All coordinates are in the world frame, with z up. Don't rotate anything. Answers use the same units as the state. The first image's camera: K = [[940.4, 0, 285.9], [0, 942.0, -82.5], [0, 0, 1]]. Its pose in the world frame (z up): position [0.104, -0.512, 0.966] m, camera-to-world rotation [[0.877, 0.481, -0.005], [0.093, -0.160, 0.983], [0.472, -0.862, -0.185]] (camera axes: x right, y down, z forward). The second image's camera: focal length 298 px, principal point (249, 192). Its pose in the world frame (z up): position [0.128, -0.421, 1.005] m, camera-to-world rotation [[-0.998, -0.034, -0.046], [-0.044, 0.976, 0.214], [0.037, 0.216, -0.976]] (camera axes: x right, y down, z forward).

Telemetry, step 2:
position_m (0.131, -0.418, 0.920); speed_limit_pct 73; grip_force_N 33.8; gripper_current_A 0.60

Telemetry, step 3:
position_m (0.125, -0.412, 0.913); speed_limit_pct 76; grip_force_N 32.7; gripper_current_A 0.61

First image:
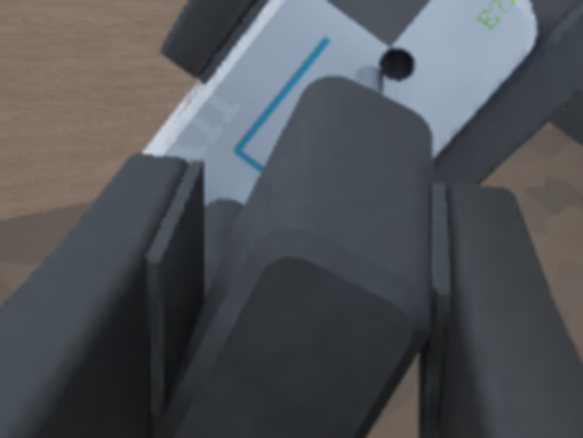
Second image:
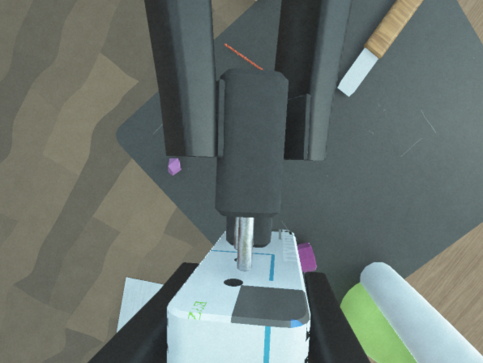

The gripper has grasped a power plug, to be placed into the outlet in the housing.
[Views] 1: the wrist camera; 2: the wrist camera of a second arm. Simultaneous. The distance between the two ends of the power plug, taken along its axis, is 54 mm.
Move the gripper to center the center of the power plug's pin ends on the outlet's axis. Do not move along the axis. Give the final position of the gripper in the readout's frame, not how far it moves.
(0.126, -0.412, 0.916)
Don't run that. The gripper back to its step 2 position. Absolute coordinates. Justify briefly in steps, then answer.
Now at (0.125, -0.412, 0.913)
Move by (0.006, -0.006, 0.007)
x: 0.125 + 0.006 = 0.131
y: -0.412 - 0.006 = -0.418
z: 0.913 + 0.007 = 0.920
So: (0.131, -0.418, 0.920)
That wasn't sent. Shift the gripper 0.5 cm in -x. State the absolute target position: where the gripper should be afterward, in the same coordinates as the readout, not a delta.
(0.120, -0.412, 0.913)
